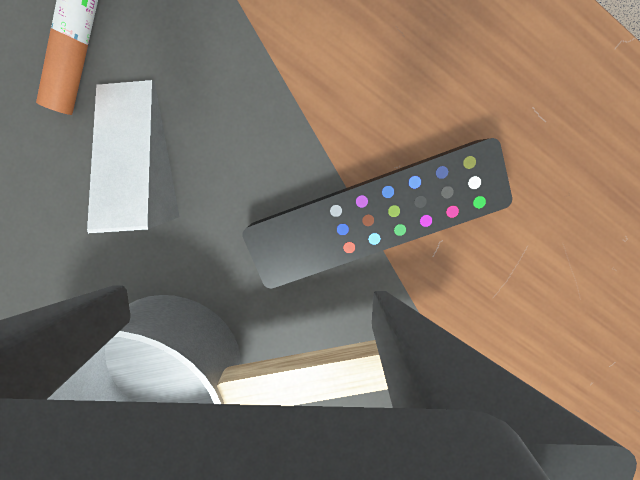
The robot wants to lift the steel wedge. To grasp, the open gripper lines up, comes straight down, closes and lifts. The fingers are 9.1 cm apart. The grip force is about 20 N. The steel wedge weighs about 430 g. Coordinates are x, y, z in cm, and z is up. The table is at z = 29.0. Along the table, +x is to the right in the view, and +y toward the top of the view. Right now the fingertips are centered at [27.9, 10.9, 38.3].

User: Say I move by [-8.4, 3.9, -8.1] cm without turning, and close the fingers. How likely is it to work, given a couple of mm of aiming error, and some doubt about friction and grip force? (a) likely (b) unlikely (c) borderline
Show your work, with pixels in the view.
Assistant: Open fingertips: [61, 182] and [213, 184]
Their height above the table: 1.2 cm
Way in: clear.
The fingers overlap it by 1.9 cm from their tips.
Width at the pads: 3.3 cm
Once gripped, the pads press on it about 5° from head-on.
Weight: about 430 g
Center of mass: [133, 174], 0.5 cm horizontally from the middle of where it's gripped
The pads can hold that.
Answer: a

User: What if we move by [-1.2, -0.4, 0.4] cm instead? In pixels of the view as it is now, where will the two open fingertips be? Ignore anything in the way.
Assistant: [90, 319] and [340, 325]

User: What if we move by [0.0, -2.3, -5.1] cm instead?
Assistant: [191, 301] and [356, 304]

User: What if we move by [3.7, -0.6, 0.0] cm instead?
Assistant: [227, 317] and [469, 323]
